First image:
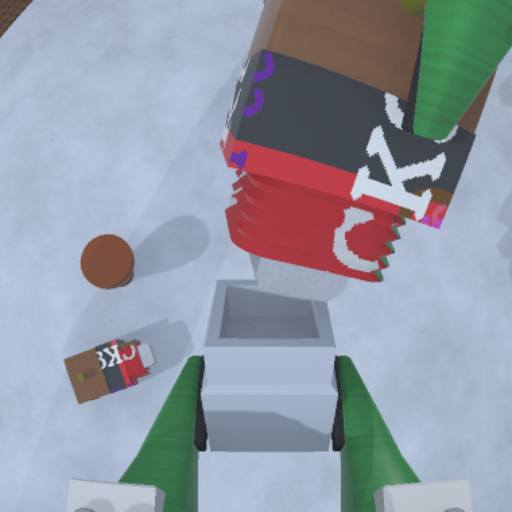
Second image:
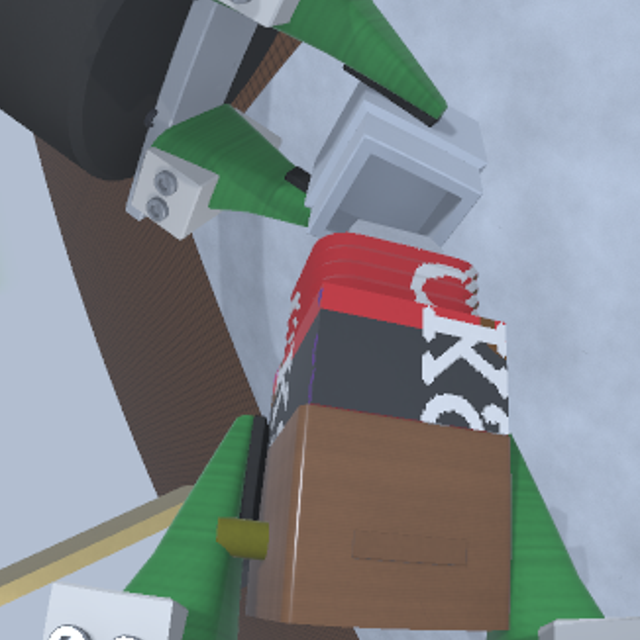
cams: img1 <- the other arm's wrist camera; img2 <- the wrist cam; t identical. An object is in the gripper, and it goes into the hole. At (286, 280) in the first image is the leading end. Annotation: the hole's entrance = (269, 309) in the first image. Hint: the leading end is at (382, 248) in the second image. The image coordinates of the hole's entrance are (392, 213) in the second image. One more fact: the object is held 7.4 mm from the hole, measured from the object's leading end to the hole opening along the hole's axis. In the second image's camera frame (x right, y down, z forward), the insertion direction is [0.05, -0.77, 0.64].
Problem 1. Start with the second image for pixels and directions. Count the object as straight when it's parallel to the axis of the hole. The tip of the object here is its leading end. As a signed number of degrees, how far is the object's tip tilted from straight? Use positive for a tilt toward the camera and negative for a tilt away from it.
+18°
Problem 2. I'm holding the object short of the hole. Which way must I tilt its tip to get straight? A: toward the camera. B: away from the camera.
B
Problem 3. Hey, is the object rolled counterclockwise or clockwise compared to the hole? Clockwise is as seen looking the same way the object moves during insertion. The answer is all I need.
counterclockwise
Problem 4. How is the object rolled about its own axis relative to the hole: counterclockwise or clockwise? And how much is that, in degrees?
counterclockwise, 8°
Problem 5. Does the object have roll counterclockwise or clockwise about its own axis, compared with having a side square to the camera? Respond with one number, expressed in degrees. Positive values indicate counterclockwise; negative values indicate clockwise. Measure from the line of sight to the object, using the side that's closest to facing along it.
-18
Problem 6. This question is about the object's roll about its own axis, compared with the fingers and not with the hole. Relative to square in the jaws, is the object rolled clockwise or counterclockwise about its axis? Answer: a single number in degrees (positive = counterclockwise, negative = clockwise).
-18
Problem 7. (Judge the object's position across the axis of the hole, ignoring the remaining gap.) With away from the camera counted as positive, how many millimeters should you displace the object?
-3.1 mm
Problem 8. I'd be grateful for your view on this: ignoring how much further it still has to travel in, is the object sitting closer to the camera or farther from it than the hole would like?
farther
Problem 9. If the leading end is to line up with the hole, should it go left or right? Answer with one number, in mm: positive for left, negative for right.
-1.7
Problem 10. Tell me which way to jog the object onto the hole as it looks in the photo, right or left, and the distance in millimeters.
Right, 1.7 millimeters
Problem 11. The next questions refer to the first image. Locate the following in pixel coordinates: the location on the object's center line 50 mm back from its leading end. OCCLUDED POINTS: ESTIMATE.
(366, 42)
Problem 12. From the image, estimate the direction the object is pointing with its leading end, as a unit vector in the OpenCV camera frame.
[-0.28, 0.84, 0.46]
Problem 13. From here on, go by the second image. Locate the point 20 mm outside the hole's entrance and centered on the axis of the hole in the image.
(390, 278)
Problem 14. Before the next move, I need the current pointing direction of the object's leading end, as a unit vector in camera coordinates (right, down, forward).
[0.05, -0.93, 0.36]
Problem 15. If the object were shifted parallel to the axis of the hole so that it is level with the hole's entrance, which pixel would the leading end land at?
(383, 226)
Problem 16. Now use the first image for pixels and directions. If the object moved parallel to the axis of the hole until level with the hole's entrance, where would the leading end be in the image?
(285, 309)
